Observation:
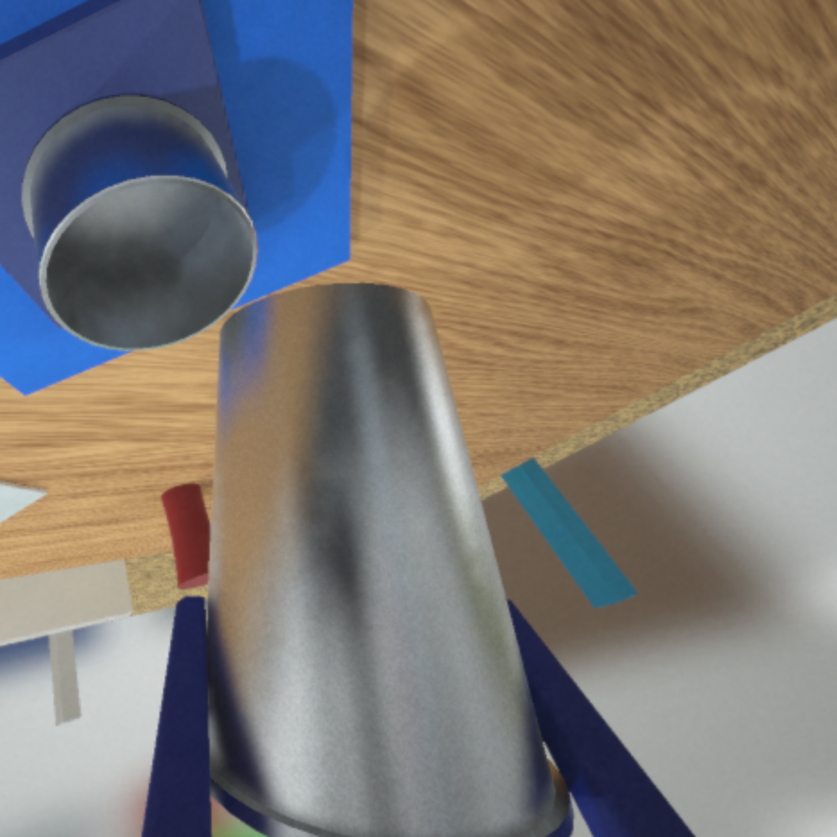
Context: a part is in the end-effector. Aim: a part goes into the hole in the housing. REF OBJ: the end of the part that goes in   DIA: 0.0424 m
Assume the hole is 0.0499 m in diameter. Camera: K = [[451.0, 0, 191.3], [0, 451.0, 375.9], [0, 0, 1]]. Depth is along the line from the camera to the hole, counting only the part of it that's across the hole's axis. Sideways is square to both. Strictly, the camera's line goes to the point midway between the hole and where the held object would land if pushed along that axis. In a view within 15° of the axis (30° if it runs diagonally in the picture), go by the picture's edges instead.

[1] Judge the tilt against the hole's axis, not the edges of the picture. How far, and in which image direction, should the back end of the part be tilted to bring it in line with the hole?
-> 19.9° to the right
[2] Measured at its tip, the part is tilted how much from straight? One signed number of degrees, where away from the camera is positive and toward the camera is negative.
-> -11.7°
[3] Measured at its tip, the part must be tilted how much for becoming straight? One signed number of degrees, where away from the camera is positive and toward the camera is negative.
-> +11.7°
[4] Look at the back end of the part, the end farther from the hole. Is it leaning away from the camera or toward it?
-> Away
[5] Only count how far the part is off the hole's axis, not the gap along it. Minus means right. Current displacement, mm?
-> -28.8 mm
